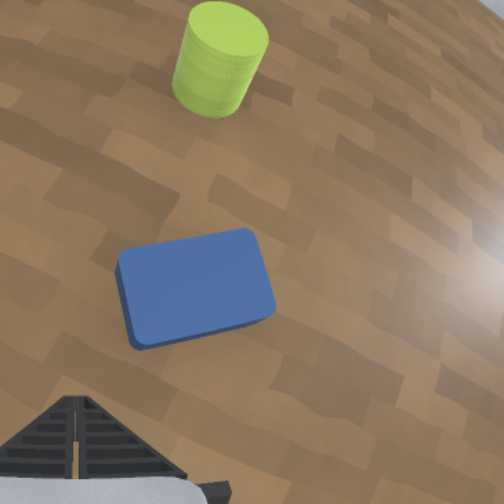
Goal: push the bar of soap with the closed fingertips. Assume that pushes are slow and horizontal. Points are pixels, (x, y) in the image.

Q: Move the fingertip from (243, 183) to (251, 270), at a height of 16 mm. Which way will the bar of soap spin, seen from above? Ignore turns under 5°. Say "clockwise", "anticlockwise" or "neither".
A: clockwise
